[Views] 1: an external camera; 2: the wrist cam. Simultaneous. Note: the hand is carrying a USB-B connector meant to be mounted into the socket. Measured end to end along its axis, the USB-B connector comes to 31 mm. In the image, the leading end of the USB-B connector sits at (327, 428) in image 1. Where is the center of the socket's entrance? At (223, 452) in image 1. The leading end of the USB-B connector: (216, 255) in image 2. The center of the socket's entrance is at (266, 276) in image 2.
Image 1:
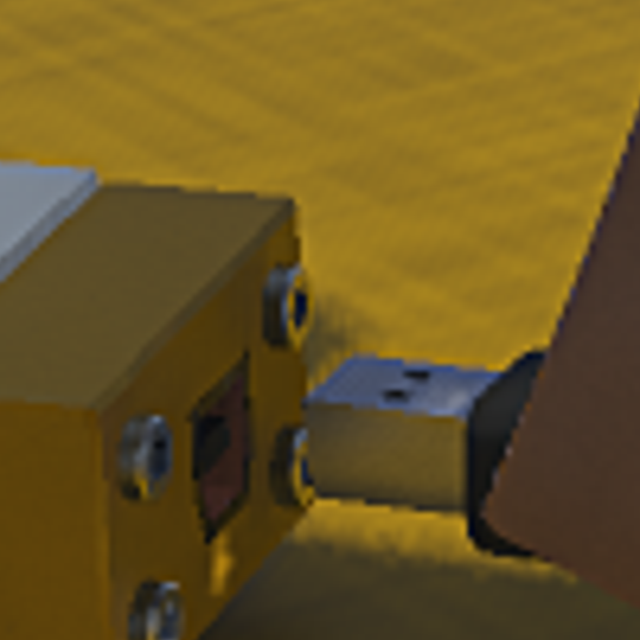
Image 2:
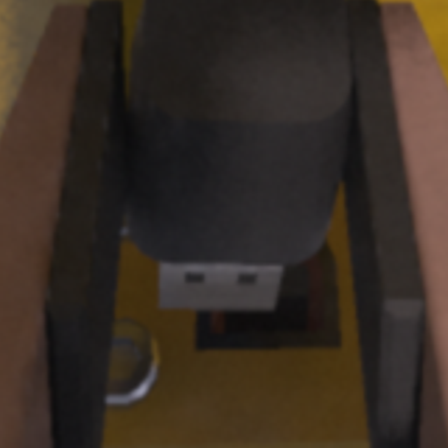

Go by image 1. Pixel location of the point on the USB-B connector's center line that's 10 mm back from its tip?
(472, 446)
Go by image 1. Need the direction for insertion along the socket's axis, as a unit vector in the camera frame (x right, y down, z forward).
[-0.94, -0.11, 0.33]
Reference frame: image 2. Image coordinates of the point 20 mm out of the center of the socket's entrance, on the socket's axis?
(270, 154)
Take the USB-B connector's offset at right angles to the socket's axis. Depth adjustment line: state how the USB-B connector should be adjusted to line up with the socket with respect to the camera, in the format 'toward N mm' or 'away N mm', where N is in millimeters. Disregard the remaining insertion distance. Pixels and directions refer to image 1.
toward 3 mm
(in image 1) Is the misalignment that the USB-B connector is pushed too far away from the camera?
Yes
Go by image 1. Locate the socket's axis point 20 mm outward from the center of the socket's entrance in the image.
(519, 481)
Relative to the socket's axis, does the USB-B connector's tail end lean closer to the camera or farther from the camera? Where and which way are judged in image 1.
closer
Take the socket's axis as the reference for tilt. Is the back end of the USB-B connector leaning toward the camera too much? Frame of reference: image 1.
Yes
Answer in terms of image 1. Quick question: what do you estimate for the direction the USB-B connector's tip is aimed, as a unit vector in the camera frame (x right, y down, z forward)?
[-0.91, -0.14, 0.39]
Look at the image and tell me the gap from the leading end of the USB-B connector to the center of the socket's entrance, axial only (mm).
6 mm
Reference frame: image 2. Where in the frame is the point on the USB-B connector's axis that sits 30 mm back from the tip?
(245, 44)
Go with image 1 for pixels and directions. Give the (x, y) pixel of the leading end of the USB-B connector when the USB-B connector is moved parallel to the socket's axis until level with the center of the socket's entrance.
(242, 420)
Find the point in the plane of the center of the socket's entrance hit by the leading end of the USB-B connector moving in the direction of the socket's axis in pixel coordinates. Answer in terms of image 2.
(217, 287)
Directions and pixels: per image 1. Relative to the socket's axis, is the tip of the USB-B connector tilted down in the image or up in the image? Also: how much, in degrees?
up, 1 deg
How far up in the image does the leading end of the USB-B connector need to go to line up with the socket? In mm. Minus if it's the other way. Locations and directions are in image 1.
-2
